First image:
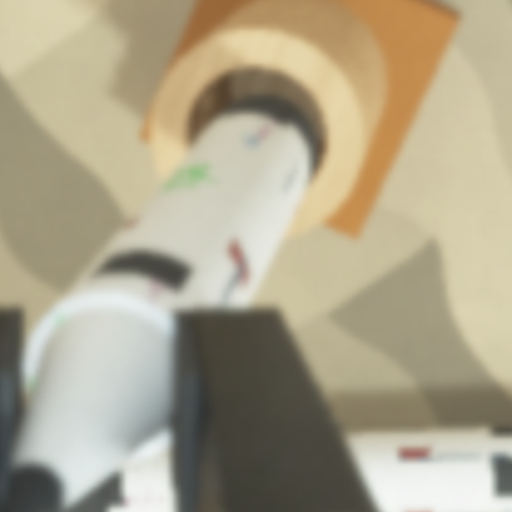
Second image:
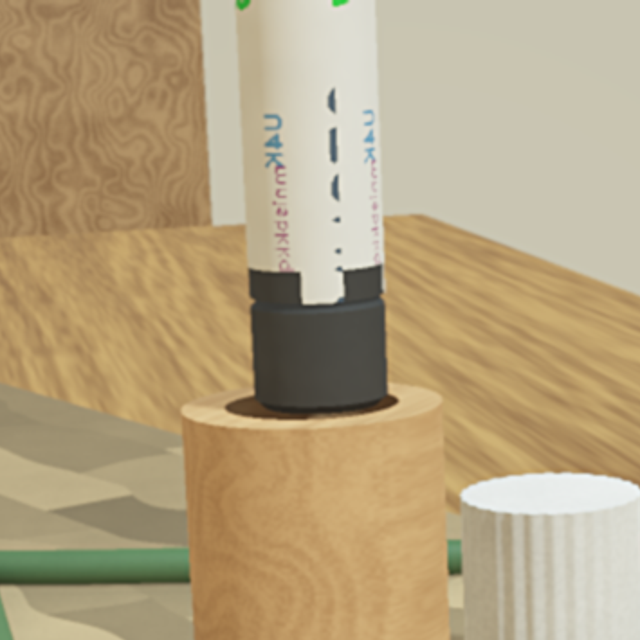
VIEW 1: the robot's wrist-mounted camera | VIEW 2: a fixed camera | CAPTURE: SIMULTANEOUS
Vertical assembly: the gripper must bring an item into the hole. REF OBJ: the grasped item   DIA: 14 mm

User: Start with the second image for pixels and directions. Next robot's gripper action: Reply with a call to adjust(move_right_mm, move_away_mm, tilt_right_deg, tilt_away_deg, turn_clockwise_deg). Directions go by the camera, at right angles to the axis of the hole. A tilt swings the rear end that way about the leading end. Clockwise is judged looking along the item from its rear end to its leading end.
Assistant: adjust(-1.0, 1.2, 0, 0, 0)
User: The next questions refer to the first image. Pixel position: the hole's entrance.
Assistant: x=256, y=136
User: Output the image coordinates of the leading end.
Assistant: x=265, y=146
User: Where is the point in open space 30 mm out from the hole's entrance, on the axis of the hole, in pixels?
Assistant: x=216, y=192
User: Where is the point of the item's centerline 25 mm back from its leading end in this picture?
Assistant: x=234, y=193
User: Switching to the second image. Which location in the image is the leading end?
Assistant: x=321, y=403
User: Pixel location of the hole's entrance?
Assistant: x=311, y=403
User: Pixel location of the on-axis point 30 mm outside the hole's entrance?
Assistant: x=298, y=114
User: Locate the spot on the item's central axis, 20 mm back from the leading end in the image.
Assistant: x=313, y=211
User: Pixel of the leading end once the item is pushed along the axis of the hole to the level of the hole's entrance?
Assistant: x=321, y=405
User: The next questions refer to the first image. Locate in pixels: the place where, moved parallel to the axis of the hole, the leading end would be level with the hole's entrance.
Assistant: x=265, y=145
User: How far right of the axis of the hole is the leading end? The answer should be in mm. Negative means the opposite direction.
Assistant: +1.1
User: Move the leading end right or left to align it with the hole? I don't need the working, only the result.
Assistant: left
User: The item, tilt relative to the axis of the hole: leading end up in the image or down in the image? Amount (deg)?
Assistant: 0 degrees
